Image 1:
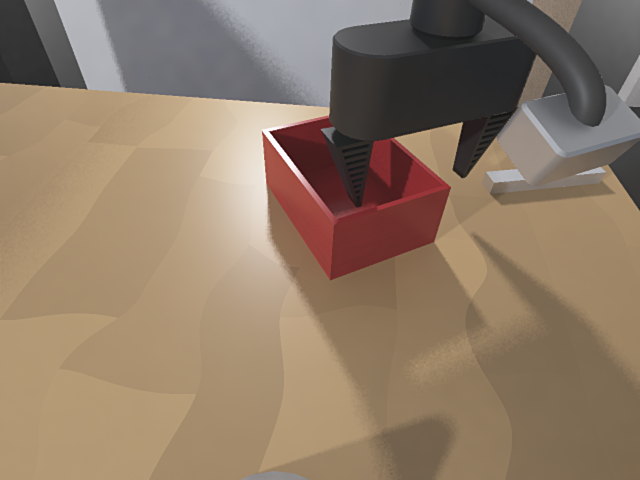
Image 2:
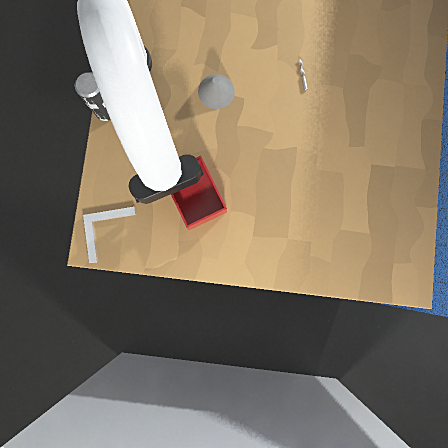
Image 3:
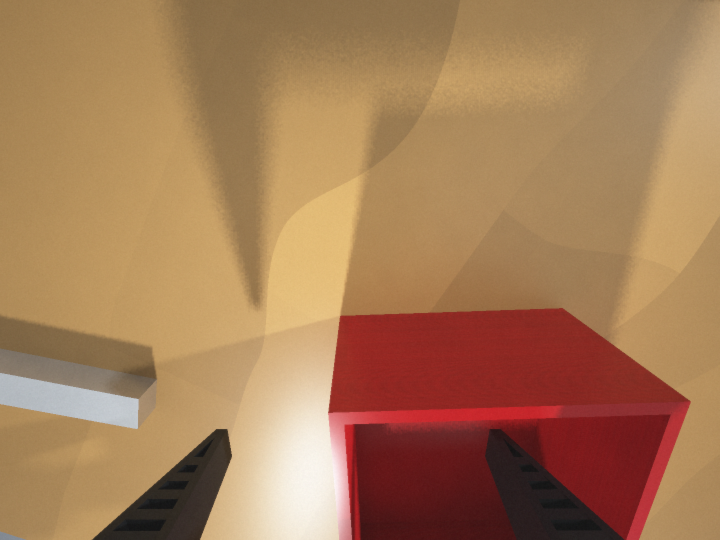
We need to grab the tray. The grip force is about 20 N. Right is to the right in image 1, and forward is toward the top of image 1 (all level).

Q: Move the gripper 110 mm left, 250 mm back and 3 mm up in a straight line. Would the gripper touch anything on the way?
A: Yes
